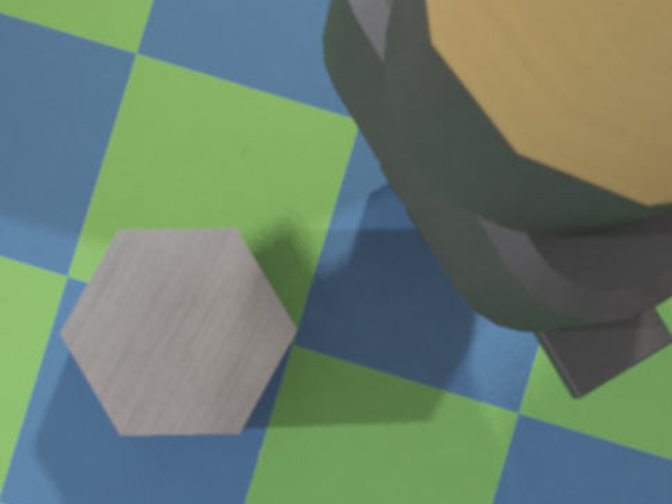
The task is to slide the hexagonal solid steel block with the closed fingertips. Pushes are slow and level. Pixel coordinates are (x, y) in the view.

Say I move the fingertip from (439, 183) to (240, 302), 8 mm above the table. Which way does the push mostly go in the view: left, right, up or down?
left

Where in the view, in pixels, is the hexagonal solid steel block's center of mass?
(181, 333)

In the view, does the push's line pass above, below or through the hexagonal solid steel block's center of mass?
Through it

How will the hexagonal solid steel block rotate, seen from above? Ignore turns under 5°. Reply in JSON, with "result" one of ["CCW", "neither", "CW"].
{"result": "neither"}
